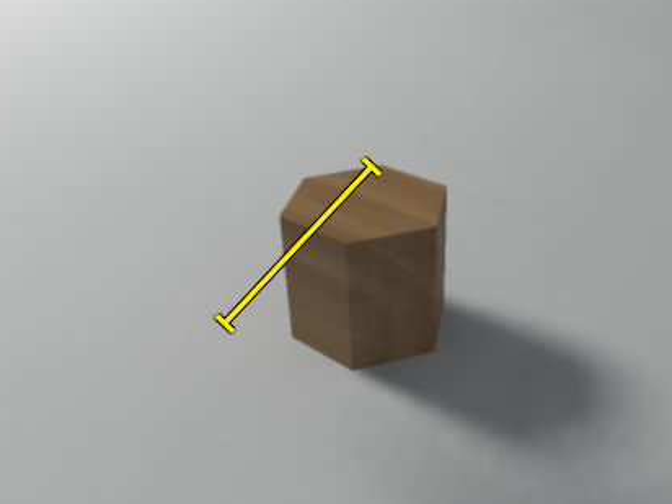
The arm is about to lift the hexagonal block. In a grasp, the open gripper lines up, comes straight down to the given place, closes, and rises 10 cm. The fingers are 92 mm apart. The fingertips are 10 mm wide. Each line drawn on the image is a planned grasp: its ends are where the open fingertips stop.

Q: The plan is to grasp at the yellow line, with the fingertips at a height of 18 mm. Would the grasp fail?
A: Yes
